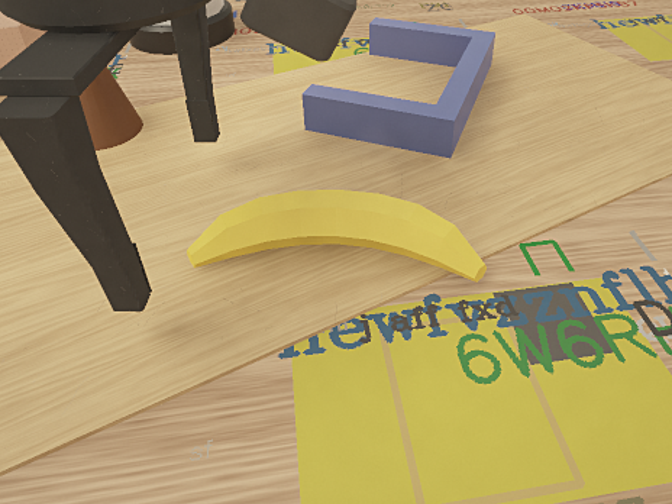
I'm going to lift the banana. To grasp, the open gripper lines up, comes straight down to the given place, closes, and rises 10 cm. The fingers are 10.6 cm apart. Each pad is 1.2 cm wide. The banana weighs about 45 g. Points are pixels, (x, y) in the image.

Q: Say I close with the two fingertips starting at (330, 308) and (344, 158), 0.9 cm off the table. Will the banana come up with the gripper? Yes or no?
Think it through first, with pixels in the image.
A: Way in: clear.
The fingers overlap it by 1.4 cm from their tips.
Width at the pads: 2.7 cm
Once gripped, the pads press on it about 5° from head-on.
Weight: about 45 g
Center of mass: (337, 226), 0.6 cm horizontally from the middle of where it's gripped
The pads can hold that.
Answer: Yes
